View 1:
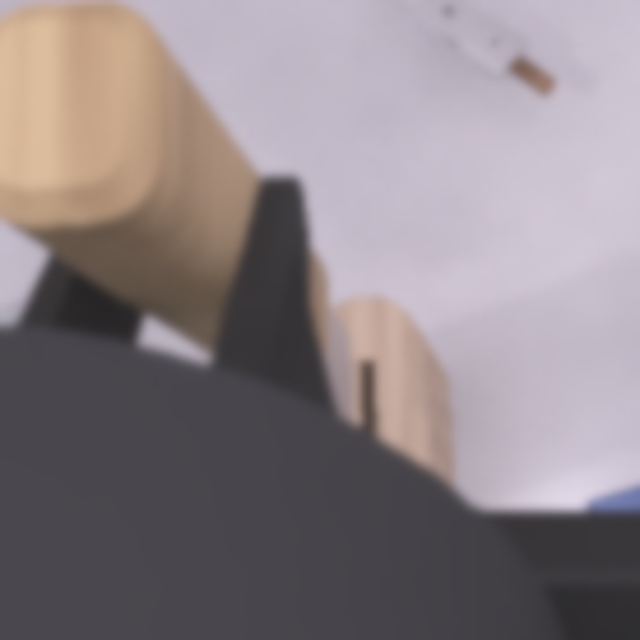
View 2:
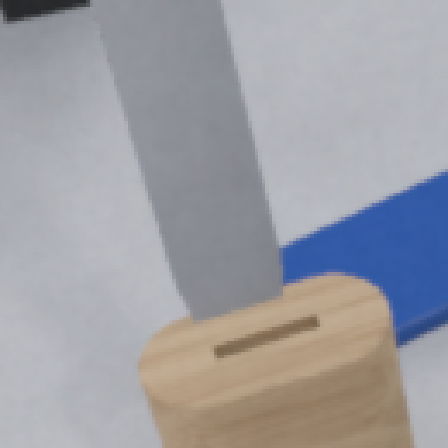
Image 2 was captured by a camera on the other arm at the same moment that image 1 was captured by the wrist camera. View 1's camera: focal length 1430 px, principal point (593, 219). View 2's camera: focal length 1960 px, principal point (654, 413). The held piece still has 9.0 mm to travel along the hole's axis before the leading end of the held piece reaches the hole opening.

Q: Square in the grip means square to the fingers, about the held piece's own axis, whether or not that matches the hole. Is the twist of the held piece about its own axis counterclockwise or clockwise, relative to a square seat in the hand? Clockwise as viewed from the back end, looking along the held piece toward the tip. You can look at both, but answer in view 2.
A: counterclockwise
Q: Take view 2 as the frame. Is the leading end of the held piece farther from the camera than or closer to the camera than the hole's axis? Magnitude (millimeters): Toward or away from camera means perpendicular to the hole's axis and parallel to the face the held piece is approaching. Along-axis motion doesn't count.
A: closer, 1.9 mm
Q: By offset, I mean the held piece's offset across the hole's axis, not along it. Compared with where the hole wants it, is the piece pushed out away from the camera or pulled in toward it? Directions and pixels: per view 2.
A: Pulled in
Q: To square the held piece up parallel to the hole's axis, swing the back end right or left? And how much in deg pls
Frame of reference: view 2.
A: 0°
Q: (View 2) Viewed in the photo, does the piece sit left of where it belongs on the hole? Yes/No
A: Yes
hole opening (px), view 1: (368, 407)
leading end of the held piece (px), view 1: (349, 382)
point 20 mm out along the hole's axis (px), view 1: (349, 391)
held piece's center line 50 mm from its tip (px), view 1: (293, 328)
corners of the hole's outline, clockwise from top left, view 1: (358, 360), (374, 359), (379, 454), (362, 456)
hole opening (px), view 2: (266, 337)
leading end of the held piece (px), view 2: (238, 308)
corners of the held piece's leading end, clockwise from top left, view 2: (192, 319), (281, 292), (282, 296), (194, 323)
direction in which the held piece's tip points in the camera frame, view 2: [0.02, 0.65, 0.76]
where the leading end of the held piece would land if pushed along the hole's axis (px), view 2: (249, 351)
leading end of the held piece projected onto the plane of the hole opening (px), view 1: (357, 390)
